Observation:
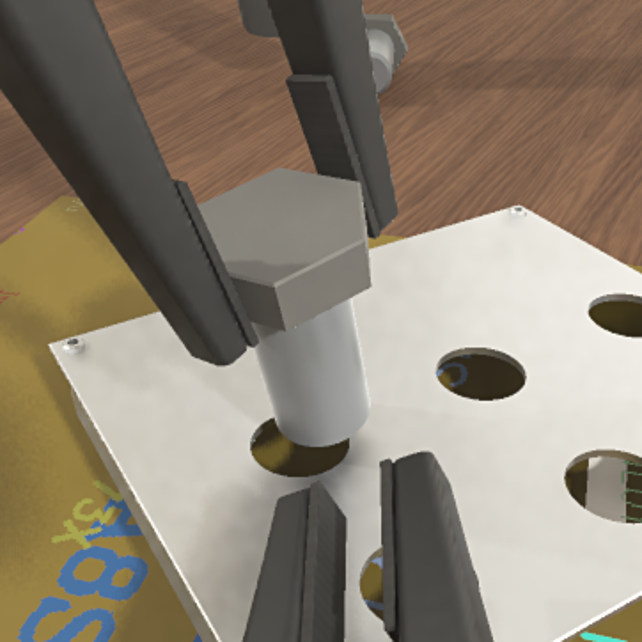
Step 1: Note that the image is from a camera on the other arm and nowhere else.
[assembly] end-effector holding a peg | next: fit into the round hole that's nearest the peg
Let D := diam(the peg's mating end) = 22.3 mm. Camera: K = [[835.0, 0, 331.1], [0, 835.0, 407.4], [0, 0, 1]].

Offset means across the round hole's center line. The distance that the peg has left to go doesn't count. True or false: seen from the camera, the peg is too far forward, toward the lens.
False

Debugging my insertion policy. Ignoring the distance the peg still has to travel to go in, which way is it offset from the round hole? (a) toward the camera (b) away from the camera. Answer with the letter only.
b

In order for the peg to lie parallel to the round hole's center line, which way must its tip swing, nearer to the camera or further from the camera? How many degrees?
Nearer, 9 degrees

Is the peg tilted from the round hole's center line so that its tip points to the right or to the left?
Right

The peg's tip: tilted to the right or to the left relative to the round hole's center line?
Right

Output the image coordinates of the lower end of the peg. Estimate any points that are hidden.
(323,414)

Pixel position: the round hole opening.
(299,442)

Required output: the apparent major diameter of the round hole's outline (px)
99 px

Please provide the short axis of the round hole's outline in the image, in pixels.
65 px

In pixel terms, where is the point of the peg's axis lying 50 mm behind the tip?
(281,242)

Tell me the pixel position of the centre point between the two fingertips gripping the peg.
(301,284)

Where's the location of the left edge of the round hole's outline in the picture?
(250,444)

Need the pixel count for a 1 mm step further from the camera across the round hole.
2.8

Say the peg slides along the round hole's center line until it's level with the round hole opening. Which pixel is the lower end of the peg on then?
(324,429)

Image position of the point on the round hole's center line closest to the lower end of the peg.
(299,427)

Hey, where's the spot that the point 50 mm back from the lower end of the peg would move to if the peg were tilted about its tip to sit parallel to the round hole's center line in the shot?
(319,216)
